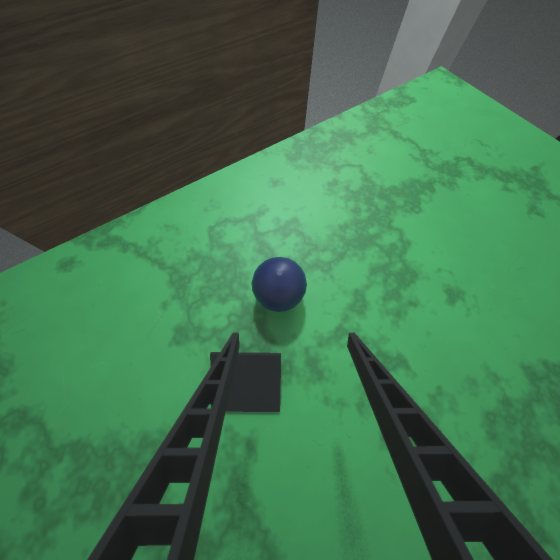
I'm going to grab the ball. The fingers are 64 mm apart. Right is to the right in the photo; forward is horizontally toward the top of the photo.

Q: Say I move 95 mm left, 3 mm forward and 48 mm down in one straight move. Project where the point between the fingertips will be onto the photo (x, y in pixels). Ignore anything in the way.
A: [166, 345]

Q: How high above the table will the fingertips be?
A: 34 mm

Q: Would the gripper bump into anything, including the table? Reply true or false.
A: false

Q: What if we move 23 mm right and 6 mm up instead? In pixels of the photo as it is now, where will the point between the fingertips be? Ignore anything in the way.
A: [335, 337]

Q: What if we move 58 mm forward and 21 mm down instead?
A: [290, 265]

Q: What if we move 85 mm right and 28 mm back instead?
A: [449, 391]

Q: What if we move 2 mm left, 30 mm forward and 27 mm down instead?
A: [287, 303]

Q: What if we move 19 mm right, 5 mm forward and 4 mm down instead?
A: [323, 332]

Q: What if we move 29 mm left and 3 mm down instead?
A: [244, 340]

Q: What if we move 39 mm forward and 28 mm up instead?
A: [295, 257]

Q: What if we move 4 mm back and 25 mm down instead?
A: [291, 351]
